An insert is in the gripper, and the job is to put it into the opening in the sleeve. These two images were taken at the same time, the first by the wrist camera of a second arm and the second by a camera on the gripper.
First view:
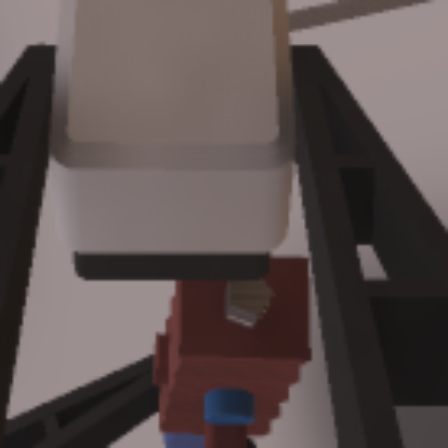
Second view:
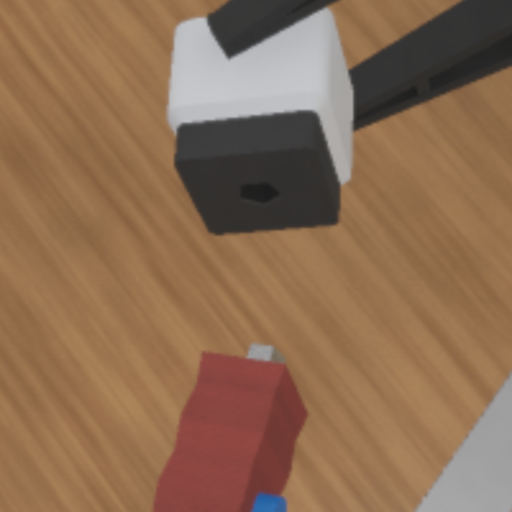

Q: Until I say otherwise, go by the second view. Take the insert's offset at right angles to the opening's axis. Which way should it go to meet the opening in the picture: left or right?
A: Left
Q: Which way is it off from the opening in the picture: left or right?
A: Right
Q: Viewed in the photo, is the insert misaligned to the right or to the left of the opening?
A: Right
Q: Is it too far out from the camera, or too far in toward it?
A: Too far out from the camera, 8.8 mm.
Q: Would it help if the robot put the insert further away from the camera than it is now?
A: No
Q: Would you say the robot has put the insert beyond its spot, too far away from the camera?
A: Yes
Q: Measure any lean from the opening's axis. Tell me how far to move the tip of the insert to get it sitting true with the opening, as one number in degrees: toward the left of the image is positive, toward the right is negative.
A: 13.3°
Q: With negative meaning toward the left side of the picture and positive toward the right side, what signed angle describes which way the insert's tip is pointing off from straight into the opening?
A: +13.3°
